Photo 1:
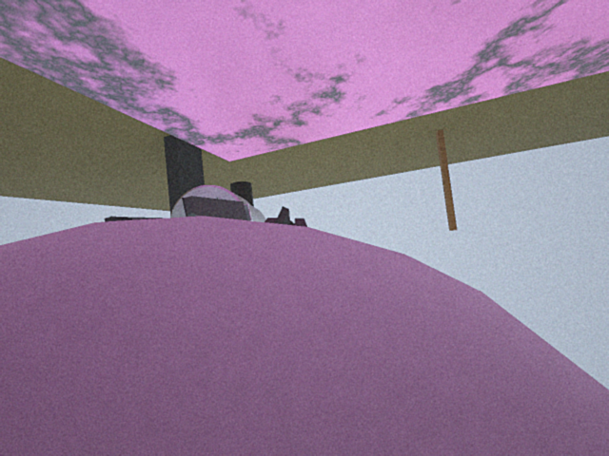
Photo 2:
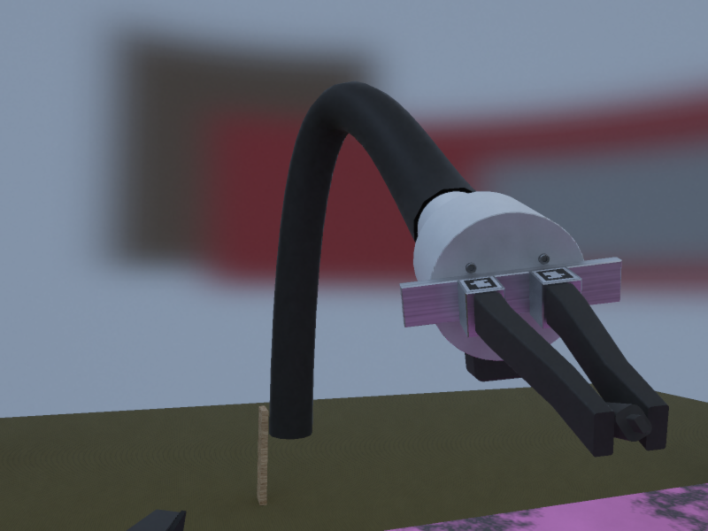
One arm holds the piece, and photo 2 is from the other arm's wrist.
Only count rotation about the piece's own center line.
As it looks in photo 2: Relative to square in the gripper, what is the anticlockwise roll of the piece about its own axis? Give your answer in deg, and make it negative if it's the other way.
22

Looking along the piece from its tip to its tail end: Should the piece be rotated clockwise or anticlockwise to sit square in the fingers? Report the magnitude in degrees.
22° clockwise

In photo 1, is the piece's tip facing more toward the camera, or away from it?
Away
